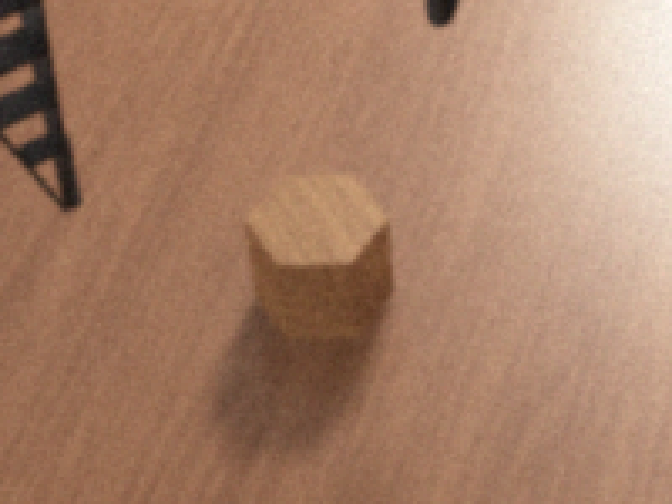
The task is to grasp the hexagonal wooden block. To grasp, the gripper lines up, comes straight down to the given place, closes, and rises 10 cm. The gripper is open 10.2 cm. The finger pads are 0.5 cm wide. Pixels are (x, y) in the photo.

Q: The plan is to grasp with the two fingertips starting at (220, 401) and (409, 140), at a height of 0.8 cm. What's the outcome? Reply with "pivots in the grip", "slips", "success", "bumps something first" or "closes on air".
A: success
